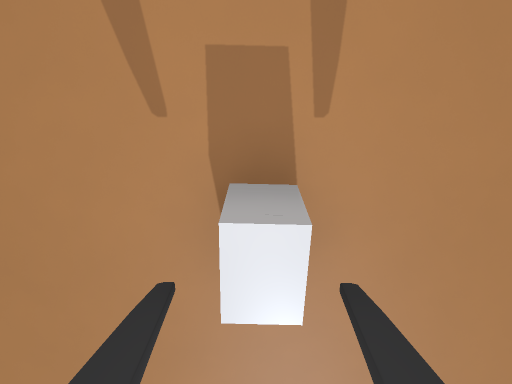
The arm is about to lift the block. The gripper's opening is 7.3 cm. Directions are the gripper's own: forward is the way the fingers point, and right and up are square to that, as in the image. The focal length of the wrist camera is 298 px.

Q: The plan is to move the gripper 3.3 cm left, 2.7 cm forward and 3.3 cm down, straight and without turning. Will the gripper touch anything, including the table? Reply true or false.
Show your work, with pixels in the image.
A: Path of the gripper's tip: (257, 286) to (199, 303)
Height above the table: 5.1 cm to 2.4 cm
After 2.5 cm, a finger hits the block at (303, 309).
Answer: true
